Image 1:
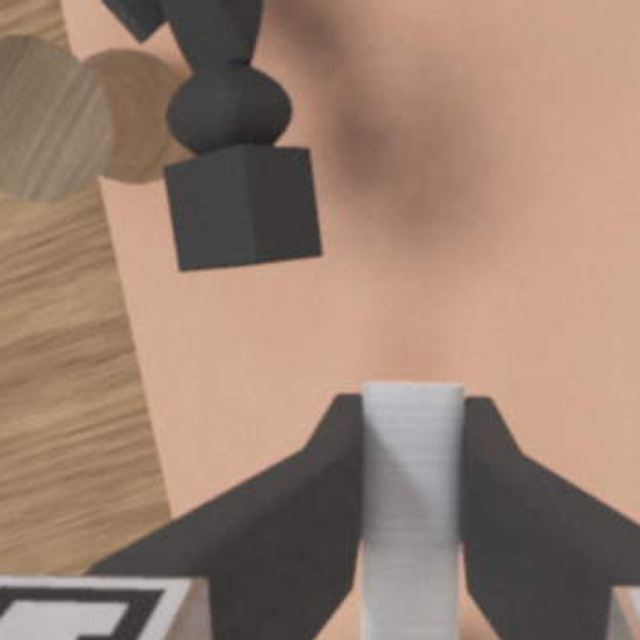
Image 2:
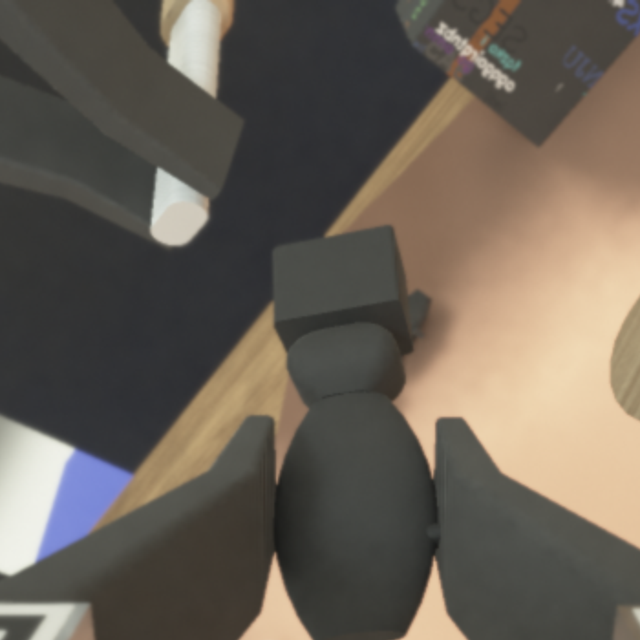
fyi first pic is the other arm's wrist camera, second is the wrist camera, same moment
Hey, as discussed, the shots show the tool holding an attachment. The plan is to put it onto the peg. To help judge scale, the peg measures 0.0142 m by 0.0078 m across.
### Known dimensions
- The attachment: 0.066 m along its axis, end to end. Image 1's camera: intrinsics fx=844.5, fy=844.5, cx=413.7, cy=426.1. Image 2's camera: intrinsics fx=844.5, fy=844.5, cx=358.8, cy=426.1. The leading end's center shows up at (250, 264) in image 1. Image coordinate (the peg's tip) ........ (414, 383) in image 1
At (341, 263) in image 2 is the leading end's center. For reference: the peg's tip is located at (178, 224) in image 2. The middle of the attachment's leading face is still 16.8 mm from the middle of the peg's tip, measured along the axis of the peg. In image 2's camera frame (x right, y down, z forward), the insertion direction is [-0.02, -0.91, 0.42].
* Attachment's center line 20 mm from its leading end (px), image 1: (232, 133)
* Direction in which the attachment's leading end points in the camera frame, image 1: [0.11, 0.98, 0.19]
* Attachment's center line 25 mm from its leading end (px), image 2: (347, 380)
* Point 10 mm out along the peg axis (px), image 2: (175, 267)
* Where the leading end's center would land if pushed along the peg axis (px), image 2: (340, 186)
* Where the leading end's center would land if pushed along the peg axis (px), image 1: (250, 370)

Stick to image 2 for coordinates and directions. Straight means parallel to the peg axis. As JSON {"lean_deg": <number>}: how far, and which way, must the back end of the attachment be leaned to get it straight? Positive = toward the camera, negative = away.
{"lean_deg": -8}

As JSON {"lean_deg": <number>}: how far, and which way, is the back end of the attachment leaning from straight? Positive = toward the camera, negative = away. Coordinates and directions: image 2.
{"lean_deg": 8}

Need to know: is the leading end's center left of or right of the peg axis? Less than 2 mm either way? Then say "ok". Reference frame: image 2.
Right

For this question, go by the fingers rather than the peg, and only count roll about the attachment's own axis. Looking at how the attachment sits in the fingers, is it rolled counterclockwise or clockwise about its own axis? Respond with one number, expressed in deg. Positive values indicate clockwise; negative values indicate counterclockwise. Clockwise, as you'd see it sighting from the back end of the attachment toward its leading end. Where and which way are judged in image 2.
-13

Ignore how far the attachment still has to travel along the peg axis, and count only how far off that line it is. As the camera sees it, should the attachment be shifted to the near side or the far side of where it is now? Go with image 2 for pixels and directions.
the far side

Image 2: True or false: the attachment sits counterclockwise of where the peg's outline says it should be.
False.

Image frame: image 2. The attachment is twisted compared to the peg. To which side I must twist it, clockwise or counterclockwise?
Counterclockwise

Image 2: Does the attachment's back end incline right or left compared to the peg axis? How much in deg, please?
1° right

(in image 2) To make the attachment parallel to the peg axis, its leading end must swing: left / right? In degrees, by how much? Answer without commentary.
1° right

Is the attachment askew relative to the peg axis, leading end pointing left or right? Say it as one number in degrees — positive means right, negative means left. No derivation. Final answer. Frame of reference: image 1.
8
